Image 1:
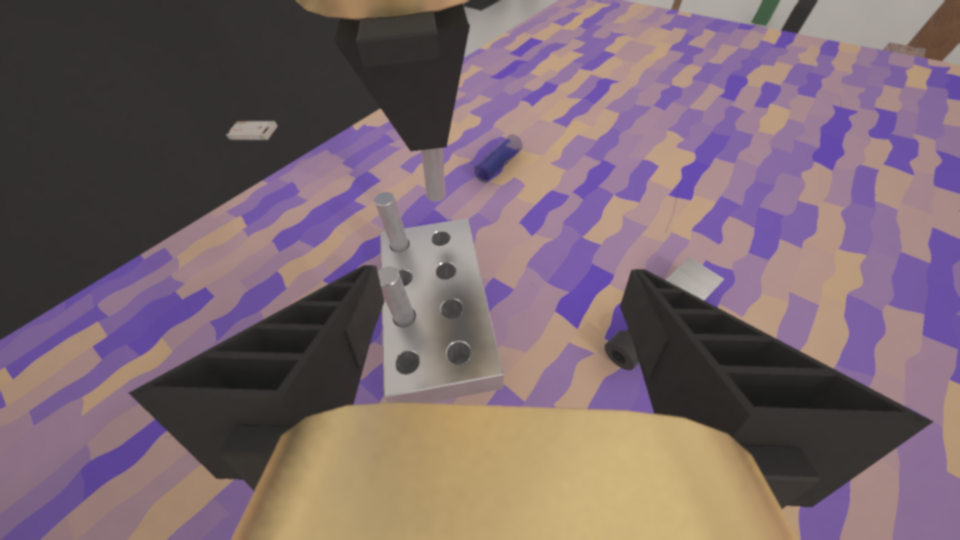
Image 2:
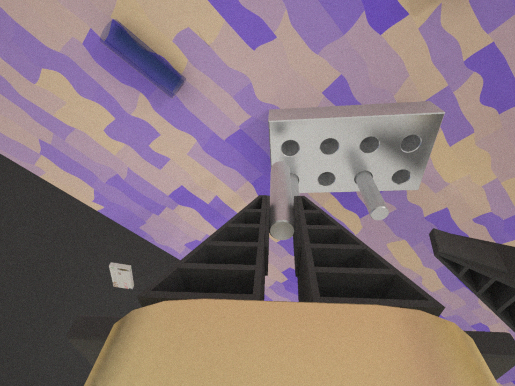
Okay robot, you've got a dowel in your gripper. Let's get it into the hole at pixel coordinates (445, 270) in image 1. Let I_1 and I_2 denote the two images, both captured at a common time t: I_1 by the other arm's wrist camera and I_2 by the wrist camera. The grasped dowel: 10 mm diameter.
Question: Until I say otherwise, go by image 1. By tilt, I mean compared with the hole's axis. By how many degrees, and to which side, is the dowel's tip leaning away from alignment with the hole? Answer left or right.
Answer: 4 degrees, left
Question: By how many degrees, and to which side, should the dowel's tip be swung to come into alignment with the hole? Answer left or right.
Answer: 4 degrees, right
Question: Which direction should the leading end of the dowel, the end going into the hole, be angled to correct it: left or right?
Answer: right
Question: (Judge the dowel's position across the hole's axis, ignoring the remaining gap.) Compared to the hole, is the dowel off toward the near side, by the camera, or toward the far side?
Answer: Toward the far side, 29.7 mm.
